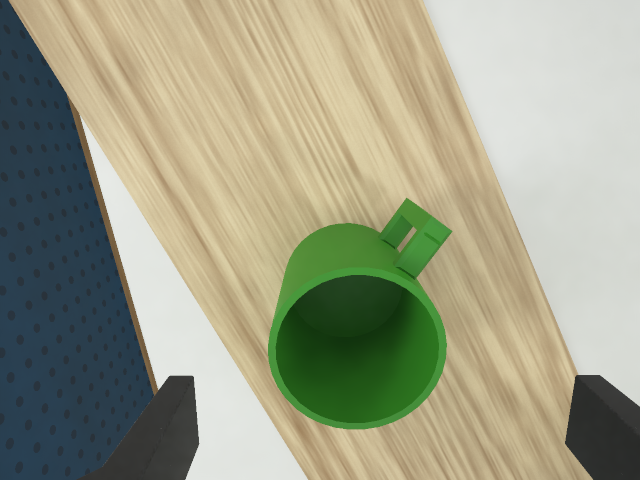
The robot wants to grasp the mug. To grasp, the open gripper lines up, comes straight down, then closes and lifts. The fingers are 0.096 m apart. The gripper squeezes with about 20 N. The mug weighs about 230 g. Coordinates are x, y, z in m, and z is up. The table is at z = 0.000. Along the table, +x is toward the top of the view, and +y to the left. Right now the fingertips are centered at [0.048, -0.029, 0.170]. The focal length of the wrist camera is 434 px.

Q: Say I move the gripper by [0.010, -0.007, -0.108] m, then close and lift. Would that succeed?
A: Yes

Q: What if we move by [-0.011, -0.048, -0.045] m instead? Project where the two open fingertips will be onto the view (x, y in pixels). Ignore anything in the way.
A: [365, 360] and [629, 359]

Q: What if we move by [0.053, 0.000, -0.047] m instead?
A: [224, 184] and [513, 183]

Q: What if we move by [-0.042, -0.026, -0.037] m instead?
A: [304, 448] and [568, 448]
